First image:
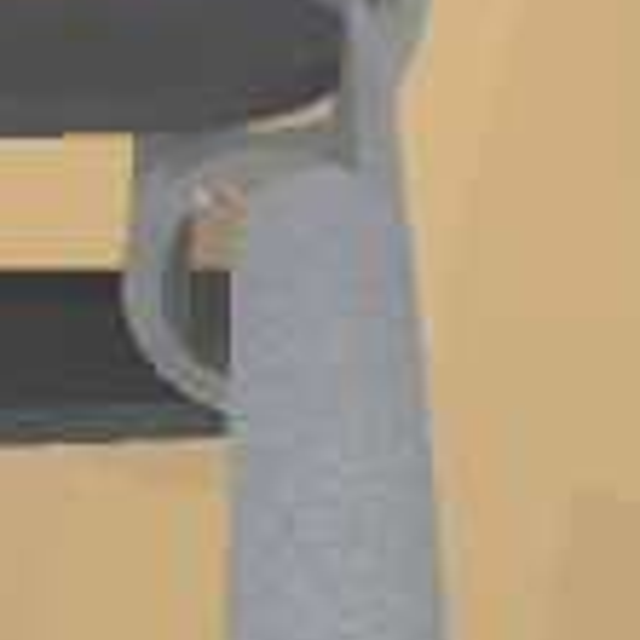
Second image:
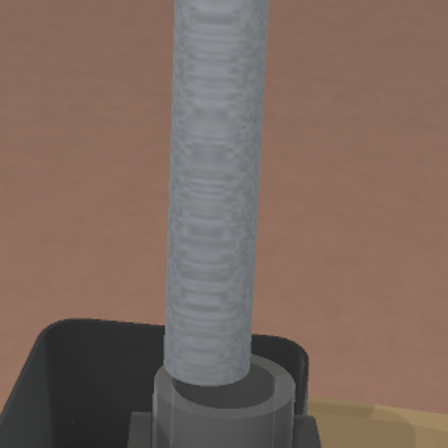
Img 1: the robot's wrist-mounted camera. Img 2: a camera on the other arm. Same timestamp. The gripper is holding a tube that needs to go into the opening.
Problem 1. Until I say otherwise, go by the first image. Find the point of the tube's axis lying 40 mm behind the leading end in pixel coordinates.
[333, 543]

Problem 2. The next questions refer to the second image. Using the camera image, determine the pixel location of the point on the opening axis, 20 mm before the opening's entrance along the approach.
[231, 230]

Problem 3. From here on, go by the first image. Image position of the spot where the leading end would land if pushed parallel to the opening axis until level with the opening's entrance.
[322, 248]

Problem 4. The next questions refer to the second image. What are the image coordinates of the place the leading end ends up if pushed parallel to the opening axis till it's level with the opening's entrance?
[206, 369]

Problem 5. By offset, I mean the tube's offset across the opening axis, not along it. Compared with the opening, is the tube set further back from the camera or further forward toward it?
Further back

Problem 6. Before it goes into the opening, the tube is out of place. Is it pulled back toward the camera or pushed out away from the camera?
Pushed out

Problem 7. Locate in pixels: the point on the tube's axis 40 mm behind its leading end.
[219, 54]

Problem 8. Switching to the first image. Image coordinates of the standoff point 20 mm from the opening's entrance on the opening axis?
[268, 420]

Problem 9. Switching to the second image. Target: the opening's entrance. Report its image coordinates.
[224, 382]

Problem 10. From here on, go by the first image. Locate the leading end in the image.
[322, 252]

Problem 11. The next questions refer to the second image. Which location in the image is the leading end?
[206, 365]

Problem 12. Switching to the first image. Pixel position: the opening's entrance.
[268, 285]

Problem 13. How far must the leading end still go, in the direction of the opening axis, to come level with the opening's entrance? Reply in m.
0.001 m

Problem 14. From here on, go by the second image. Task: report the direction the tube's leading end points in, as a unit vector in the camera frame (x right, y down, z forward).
[-0.03, 0.96, 0.27]

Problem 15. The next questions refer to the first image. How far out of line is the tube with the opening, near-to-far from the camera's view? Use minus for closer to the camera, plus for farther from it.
-2 mm

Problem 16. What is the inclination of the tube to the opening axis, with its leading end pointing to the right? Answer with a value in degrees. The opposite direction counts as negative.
0
